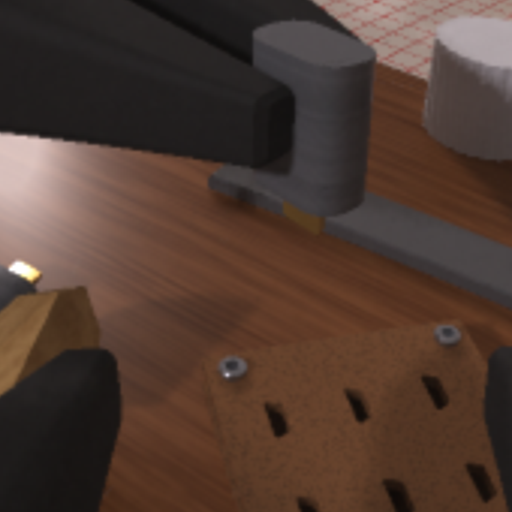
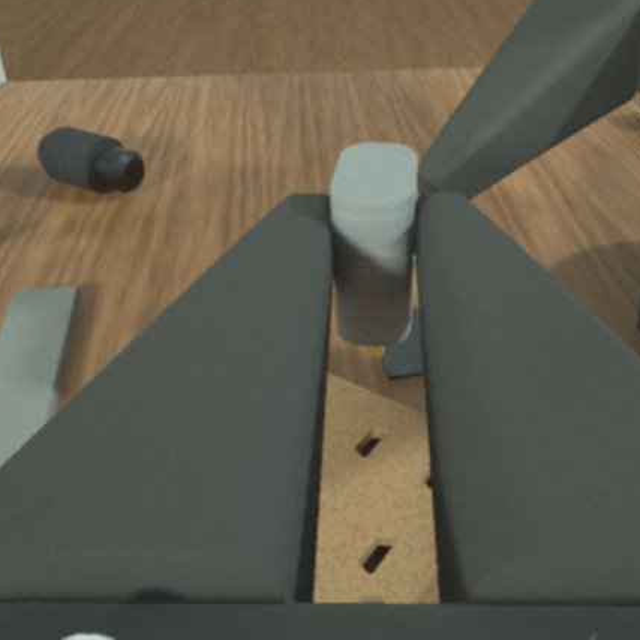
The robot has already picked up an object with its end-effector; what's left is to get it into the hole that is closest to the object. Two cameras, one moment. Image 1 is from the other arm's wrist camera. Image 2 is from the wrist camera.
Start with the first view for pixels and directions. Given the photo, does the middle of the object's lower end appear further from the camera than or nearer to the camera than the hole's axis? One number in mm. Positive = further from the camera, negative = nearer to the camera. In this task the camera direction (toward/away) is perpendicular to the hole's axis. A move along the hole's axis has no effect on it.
-1.6

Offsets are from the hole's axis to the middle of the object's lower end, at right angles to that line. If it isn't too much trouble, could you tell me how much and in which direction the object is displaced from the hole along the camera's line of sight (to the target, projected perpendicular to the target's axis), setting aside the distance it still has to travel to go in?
1.6 mm toward the camera

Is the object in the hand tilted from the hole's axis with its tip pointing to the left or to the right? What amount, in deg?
right, 1°

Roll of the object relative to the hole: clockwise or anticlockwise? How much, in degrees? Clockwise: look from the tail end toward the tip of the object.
anticlockwise, 26°

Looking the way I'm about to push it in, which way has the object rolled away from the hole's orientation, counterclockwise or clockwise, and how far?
Counterclockwise, 26°.

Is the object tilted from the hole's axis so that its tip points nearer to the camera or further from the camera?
nearer

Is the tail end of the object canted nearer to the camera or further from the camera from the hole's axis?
further
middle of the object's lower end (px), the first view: (306, 222)
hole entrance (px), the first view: (278, 418)
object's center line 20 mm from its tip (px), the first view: (310, 110)
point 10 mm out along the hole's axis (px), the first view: (280, 382)
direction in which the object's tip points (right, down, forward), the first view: [-0.02, 0.70, 0.72]
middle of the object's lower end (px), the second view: (376, 341)
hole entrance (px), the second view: (376, 551)
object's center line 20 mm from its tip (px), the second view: (375, 237)
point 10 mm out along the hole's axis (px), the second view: (377, 516)
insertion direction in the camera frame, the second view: [0.00, 0.85, 0.52]
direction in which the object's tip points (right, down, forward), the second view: [0.02, 0.83, 0.56]
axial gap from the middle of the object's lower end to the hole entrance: 48.3 mm
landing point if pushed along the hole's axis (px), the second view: (374, 538)
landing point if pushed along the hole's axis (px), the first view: (291, 424)

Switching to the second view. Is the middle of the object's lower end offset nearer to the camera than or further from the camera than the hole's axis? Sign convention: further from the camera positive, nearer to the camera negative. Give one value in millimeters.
3.0

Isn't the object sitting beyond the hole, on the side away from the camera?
Yes

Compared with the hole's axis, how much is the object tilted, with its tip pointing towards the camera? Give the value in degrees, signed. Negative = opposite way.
-3
